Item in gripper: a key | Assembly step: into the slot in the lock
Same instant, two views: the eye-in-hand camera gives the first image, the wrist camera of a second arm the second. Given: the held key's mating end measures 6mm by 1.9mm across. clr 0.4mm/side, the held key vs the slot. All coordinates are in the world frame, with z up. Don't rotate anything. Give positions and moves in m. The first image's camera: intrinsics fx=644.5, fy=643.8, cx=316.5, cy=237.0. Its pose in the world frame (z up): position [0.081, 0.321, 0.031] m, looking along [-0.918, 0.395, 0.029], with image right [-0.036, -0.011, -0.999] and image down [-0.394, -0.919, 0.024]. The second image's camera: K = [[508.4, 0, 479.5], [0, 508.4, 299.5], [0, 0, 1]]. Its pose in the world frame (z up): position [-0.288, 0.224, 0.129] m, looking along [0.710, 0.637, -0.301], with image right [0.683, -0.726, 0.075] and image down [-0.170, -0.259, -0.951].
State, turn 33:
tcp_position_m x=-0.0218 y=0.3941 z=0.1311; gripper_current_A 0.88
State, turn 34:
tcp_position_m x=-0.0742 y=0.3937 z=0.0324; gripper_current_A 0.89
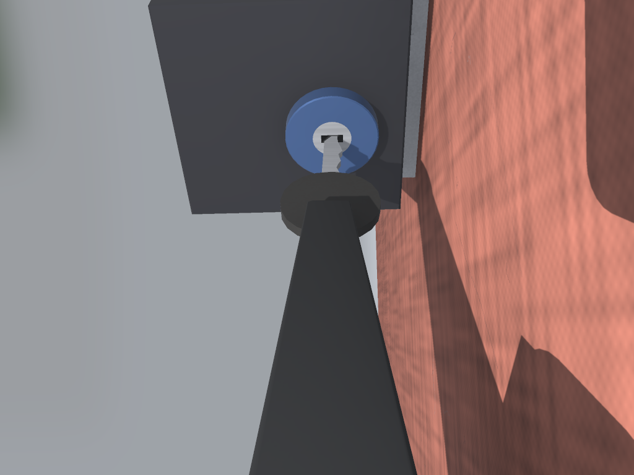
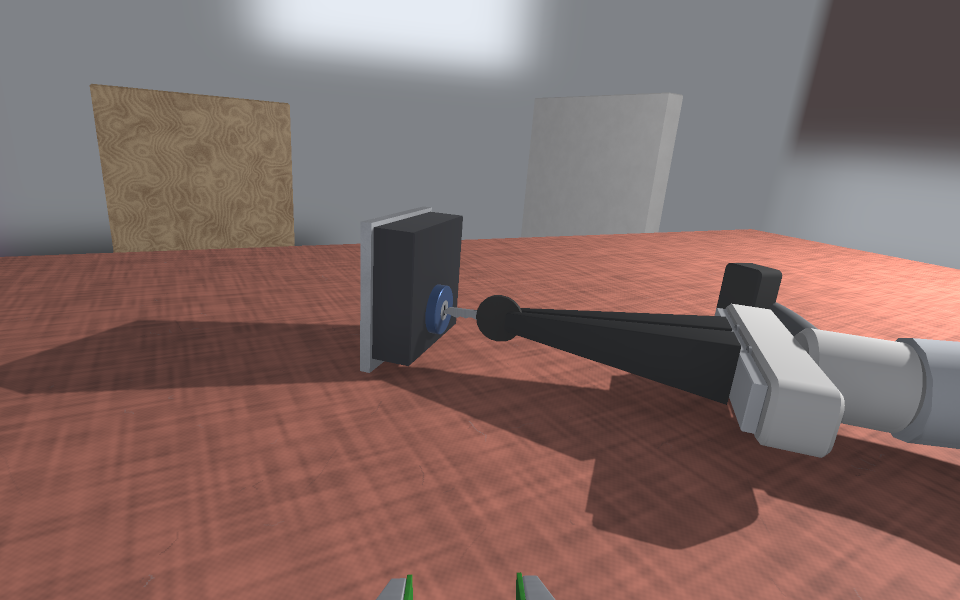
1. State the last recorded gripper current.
0.89 A
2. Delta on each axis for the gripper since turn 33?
x=-0.0524 y=-0.0004 z=-0.0987
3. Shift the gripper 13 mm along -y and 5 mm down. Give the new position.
x=-0.0742 y=0.3807 z=0.0274
